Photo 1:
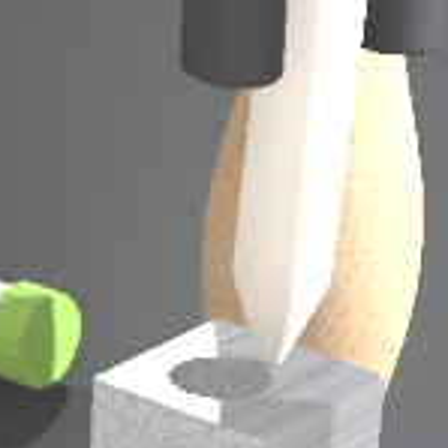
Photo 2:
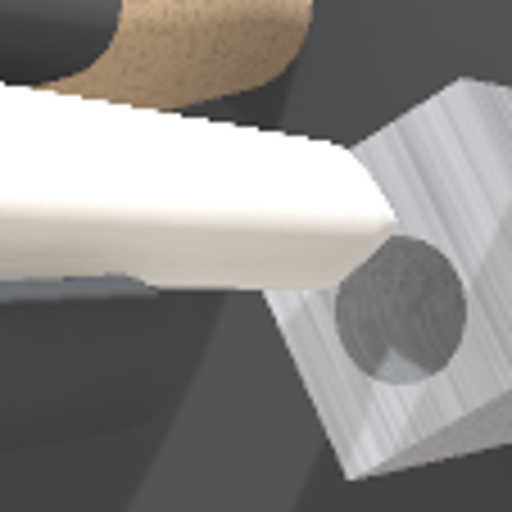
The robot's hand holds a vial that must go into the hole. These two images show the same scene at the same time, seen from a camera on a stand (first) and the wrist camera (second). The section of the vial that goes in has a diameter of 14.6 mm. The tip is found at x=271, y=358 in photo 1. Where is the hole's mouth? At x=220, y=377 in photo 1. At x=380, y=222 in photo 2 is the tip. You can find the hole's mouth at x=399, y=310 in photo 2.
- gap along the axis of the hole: 1.2 mm
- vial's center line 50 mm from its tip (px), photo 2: x=43, y=188
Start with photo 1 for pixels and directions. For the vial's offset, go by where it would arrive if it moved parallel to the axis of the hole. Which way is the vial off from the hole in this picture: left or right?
right
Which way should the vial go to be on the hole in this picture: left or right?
left
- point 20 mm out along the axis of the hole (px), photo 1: x=228, y=251
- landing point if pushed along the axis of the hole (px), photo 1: x=270, y=365
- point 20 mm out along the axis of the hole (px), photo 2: x=289, y=318
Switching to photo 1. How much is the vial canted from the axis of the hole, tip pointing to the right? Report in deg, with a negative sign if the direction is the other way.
-2
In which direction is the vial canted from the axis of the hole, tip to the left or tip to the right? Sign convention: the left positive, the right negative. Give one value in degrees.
2
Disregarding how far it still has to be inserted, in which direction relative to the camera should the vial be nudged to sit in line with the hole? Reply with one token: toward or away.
toward
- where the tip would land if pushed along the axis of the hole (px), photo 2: x=386, y=223
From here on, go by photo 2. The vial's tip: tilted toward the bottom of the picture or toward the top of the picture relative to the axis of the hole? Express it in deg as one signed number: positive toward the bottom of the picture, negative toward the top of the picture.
2
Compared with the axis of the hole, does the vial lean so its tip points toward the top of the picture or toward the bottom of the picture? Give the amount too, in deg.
down, 2°
